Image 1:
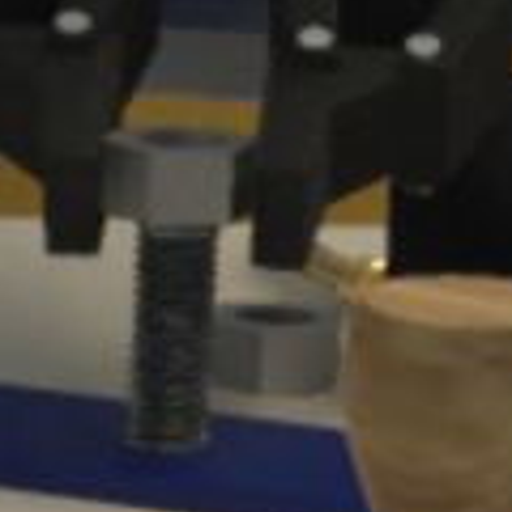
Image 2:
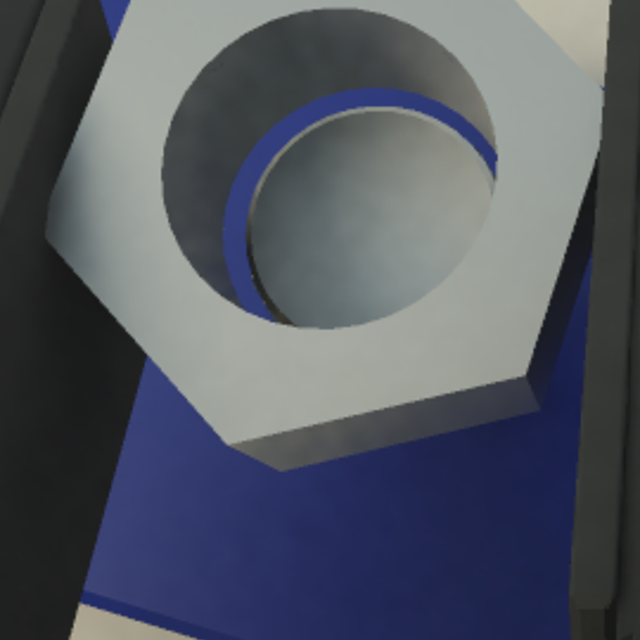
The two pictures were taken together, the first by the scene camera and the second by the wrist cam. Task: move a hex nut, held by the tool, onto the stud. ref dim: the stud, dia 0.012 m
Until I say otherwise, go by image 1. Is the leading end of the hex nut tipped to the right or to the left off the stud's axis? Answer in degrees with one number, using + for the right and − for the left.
+1
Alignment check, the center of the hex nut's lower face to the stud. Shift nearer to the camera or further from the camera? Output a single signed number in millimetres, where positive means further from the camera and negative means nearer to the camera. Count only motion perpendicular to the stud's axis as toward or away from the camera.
-0.3
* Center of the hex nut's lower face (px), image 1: (177, 211)
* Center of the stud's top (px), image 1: (178, 223)
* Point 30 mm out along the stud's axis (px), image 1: (188, 8)
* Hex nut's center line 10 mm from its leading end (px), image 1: (180, 140)
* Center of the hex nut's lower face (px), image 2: (370, 226)
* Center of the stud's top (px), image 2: (373, 228)
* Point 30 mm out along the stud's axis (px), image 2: (204, 8)
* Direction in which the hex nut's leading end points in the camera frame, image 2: [-0.03, 0.26, 0.96]
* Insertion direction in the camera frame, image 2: [-0.02, 0.24, 0.97]
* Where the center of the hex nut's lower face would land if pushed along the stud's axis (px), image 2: (376, 234)
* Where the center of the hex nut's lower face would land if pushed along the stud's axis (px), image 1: (177, 222)
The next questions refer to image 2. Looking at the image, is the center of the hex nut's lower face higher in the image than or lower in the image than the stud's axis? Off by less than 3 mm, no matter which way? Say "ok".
ok
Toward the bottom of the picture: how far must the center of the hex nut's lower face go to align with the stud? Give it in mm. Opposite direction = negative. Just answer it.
-0.3
